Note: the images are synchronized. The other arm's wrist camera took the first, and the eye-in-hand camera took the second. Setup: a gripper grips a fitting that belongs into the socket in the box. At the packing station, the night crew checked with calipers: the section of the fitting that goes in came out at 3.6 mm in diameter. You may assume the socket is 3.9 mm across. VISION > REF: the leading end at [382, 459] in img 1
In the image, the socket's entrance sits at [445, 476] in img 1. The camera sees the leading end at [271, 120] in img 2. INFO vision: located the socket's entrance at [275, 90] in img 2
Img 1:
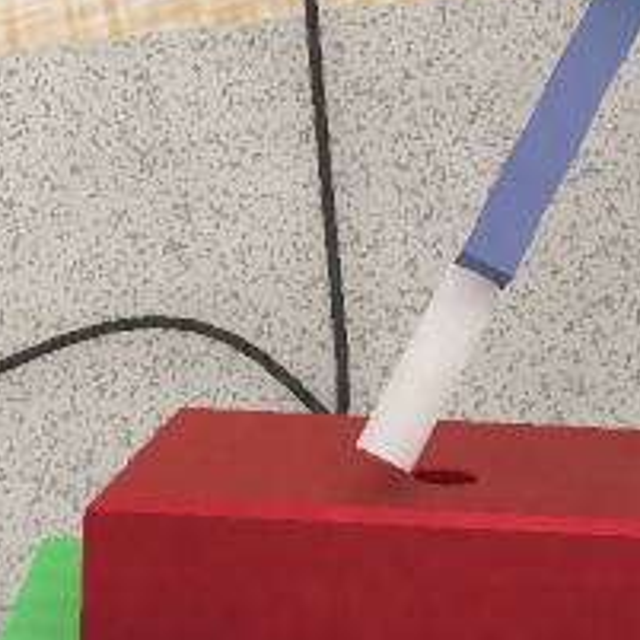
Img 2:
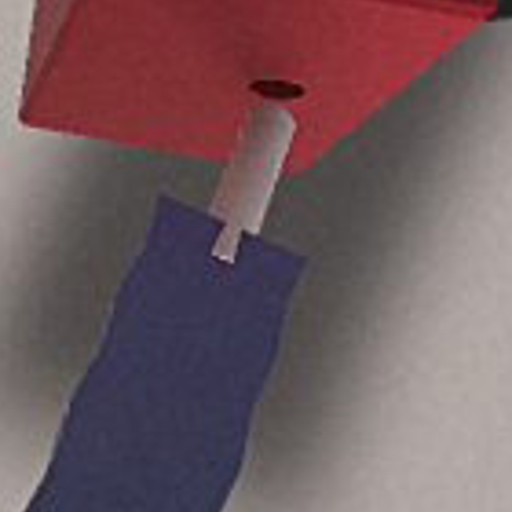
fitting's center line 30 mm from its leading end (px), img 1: [598, 42]
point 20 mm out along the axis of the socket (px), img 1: [462, 143]
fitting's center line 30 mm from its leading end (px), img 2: [146, 452]
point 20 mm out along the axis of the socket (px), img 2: [249, 373]
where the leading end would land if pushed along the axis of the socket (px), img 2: [272, 107]
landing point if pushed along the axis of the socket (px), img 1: [381, 476]

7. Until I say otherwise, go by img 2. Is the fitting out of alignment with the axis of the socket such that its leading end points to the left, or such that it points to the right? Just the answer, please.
right

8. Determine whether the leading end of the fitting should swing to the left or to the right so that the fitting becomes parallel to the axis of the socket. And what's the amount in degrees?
left, 10 degrees

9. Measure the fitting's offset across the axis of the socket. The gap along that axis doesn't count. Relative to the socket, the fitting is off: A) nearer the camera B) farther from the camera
B

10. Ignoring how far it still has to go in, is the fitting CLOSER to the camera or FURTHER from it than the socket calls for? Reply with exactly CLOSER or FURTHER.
FURTHER

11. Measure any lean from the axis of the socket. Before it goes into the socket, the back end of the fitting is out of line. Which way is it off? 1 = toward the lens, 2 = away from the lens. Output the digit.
1

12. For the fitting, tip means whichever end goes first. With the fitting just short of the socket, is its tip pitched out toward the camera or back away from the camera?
Back away from the camera
